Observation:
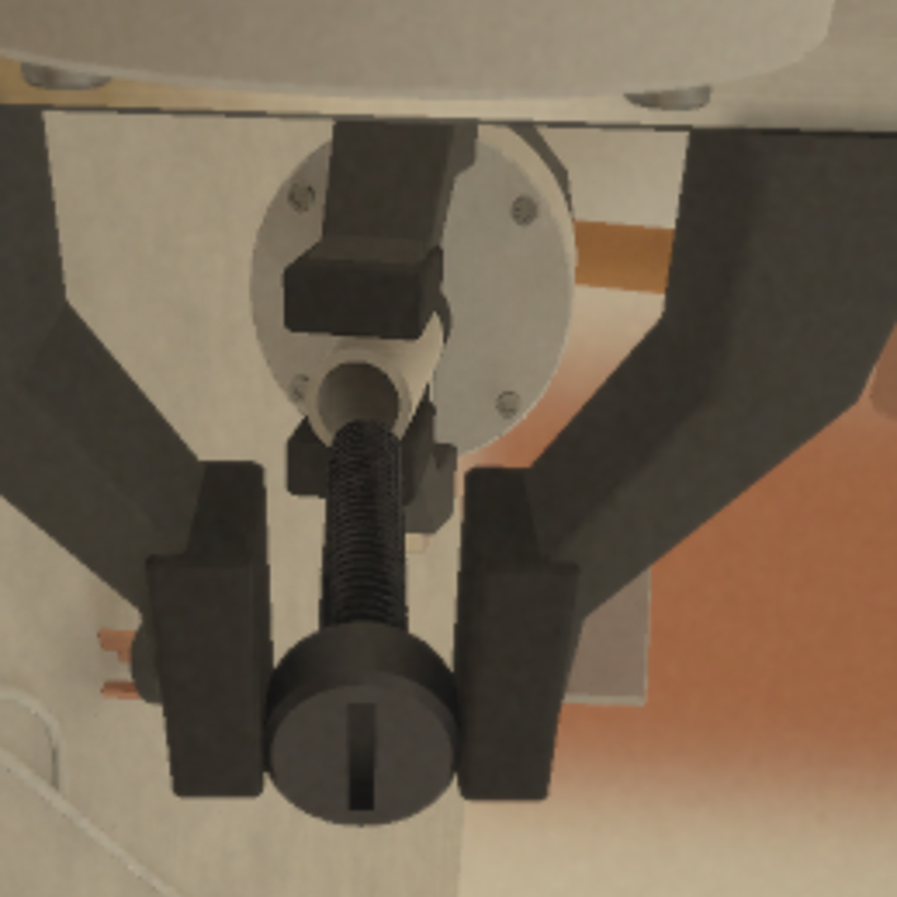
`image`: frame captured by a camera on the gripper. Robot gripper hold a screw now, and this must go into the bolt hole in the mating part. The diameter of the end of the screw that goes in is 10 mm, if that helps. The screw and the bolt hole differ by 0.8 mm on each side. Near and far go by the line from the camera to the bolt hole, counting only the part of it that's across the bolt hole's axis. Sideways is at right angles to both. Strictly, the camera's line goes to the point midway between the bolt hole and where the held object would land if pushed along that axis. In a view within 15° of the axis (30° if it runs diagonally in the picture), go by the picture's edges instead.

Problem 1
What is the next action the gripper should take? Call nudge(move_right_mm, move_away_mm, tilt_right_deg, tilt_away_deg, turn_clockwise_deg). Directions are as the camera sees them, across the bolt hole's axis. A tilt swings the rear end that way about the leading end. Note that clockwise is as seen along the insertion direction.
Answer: nudge(-4.0, -3.4, -11, -3, 0)
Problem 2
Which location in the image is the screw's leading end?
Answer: [365, 451]
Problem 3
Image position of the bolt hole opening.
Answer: [358, 404]
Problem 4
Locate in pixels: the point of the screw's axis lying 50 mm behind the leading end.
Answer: [363, 657]
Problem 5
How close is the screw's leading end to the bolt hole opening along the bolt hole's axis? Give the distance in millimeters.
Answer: 4.9 mm
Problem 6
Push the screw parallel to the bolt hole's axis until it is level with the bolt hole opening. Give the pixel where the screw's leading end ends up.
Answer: [370, 440]
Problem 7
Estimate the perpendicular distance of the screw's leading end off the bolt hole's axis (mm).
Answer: 5.3 mm
